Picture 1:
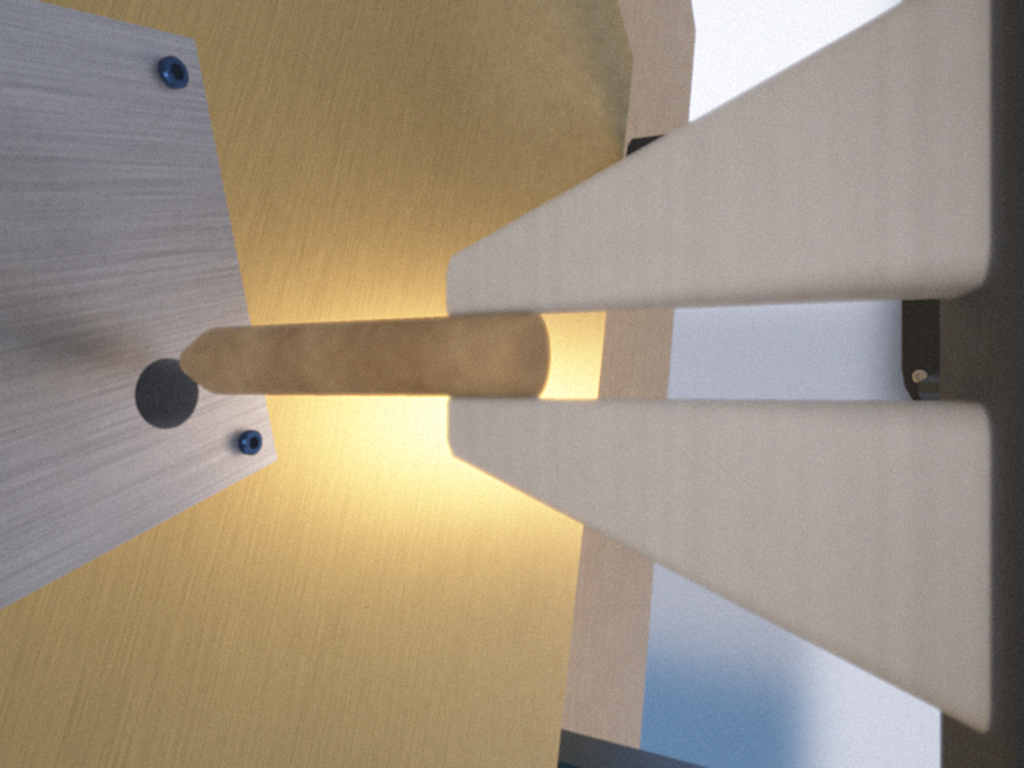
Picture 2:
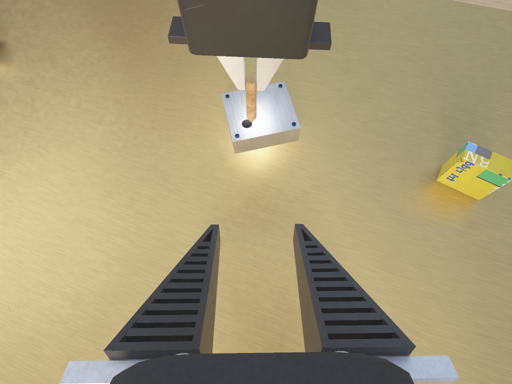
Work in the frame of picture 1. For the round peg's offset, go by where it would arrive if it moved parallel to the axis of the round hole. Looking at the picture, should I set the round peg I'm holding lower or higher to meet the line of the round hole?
lower
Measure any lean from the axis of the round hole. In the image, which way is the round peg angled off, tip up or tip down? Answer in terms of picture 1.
Tip down
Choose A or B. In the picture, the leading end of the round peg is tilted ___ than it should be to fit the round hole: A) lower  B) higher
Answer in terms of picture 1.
A
